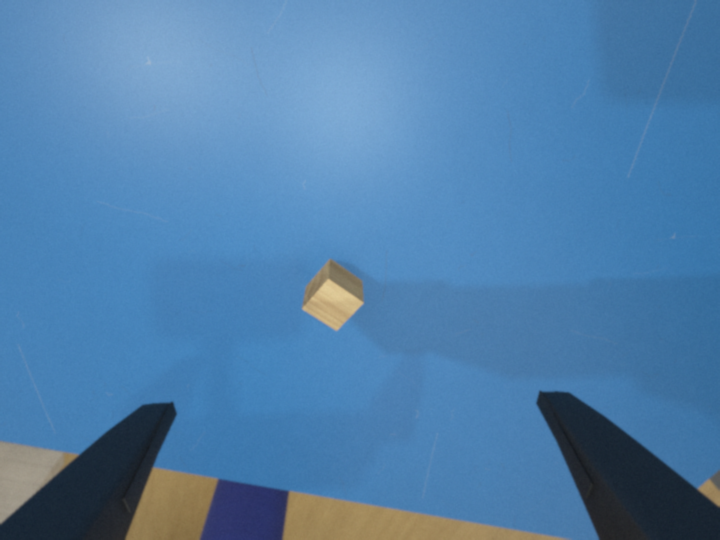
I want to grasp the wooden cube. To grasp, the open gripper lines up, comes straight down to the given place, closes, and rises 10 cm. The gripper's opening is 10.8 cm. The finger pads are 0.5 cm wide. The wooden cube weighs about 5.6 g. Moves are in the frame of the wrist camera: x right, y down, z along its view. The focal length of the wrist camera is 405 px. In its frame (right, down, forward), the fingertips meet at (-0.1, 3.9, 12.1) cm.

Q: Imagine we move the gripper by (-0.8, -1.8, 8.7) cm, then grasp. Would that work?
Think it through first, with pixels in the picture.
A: Open fingertips: (238, 314) and (448, 308)
Their height above the table: 1.0 cm
Way in: clear.
The fingers overlap it by 1.1 cm from their tips.
They meet a corner or a slope.
That's too steep for friction to hold.
Answer: No.

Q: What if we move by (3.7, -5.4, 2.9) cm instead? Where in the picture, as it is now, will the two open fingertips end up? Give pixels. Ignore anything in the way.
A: (312, 235) and (602, 228)
